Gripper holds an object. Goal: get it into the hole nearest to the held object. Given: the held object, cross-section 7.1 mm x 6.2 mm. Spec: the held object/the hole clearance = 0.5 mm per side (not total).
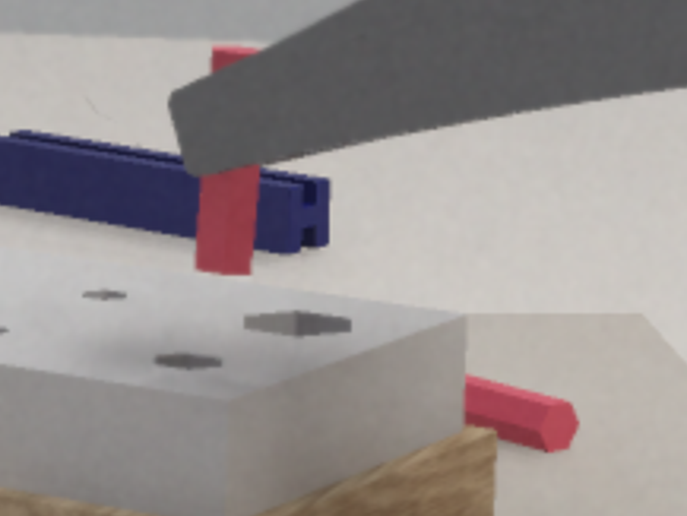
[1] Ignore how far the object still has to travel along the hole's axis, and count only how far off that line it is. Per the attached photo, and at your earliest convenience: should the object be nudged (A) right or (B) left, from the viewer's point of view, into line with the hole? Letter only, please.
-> B

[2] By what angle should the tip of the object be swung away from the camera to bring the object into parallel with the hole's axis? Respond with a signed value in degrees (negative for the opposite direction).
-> 3

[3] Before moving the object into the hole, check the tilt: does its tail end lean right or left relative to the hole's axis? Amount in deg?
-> right, 3°

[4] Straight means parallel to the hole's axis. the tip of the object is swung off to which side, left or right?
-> left

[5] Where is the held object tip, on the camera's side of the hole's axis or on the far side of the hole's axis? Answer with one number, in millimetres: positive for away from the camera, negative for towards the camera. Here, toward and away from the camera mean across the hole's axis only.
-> -2.3

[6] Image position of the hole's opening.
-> (188, 360)

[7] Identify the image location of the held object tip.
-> (222, 270)

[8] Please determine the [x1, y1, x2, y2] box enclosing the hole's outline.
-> [155, 353, 221, 368]

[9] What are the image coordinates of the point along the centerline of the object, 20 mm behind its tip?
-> (237, 88)

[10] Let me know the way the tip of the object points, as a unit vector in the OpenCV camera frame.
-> [-0.06, 0.98, 0.19]

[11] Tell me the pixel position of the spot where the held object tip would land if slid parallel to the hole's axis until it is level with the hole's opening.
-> (220, 366)
